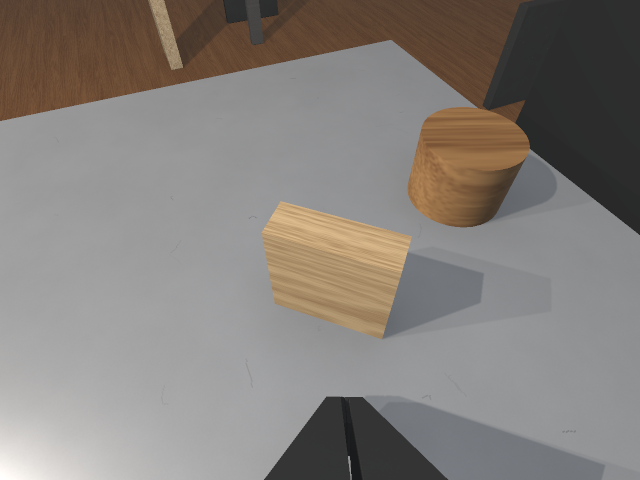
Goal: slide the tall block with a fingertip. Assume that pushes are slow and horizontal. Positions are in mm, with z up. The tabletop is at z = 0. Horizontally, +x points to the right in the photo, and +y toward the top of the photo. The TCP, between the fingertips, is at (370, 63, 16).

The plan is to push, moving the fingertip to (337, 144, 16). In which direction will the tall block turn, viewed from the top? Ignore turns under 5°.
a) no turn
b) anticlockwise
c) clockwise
c

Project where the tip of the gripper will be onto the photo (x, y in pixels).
(280, 263)

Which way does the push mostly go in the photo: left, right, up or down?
up

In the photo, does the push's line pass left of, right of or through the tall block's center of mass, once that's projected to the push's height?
Left of it

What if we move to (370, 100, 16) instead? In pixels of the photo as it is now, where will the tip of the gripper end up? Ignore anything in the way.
(341, 334)
